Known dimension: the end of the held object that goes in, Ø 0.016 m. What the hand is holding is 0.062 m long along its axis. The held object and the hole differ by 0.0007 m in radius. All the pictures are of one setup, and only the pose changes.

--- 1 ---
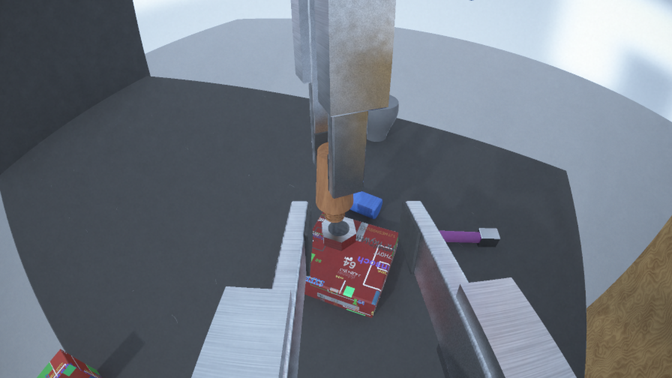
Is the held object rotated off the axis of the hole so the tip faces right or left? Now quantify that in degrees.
0 degrees
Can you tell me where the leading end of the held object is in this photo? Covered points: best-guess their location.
[334, 215]
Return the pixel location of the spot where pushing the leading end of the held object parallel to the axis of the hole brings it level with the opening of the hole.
[334, 225]

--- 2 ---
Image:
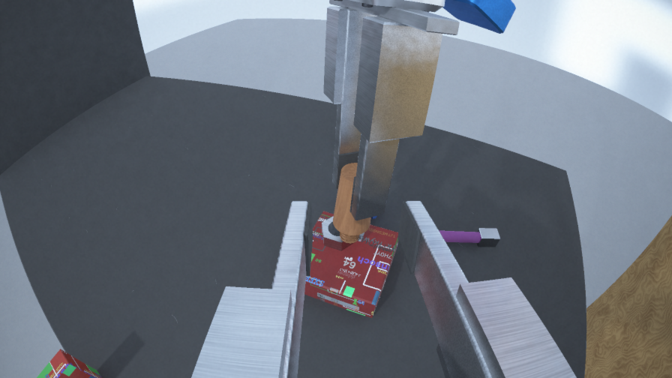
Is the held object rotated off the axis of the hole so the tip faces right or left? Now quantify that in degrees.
Left, 3 degrees
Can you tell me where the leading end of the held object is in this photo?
[349, 236]
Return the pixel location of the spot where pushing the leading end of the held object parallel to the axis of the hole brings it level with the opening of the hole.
[349, 236]

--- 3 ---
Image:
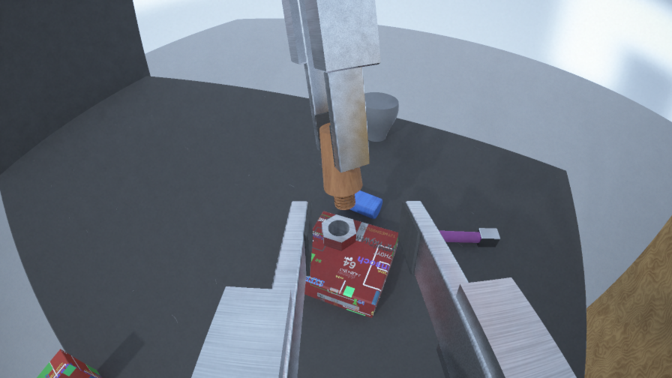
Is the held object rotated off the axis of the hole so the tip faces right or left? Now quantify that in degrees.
Right, 6 degrees
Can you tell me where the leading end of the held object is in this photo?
[345, 204]
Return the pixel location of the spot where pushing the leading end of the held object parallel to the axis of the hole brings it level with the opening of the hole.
[344, 226]

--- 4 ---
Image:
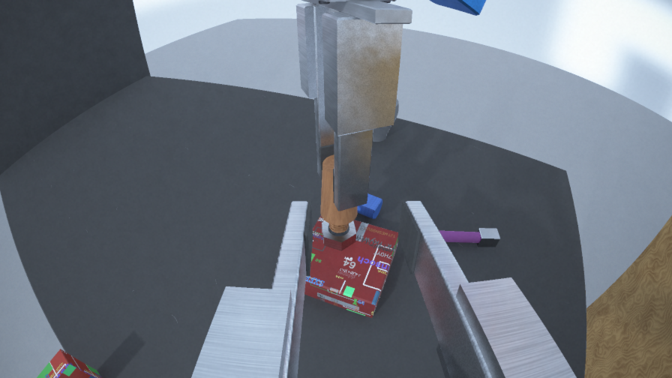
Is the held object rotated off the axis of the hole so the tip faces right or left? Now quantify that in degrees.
0 degrees
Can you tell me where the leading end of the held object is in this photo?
[338, 225]
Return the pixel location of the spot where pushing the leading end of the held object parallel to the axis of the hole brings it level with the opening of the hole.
[338, 228]

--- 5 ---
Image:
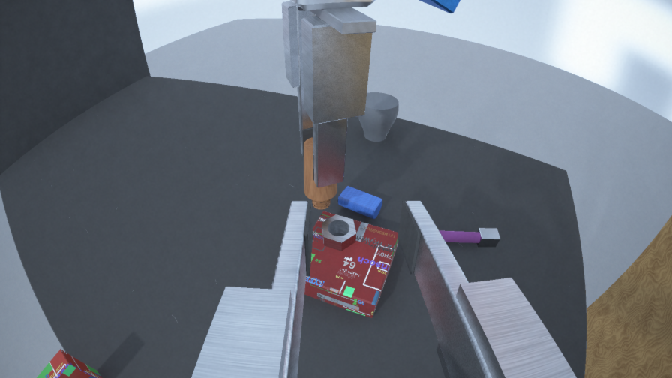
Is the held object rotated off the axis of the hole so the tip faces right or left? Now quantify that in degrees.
0 degrees
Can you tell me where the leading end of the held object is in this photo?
[321, 203]
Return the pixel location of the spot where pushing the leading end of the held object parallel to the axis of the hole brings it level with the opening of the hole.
[321, 203]

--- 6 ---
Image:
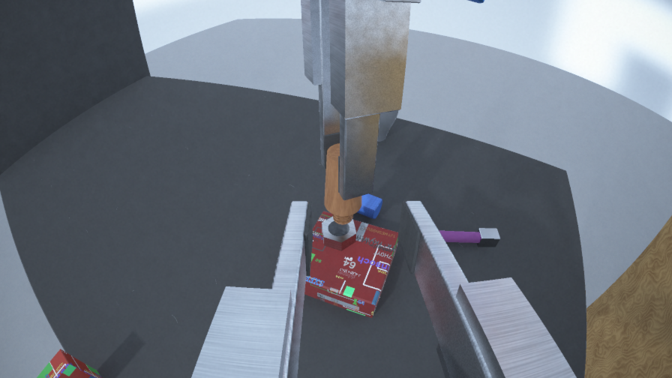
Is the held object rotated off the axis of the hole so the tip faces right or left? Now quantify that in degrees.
0 degrees
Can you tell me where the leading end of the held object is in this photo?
[342, 217]
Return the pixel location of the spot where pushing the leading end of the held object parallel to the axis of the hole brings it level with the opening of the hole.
[342, 226]
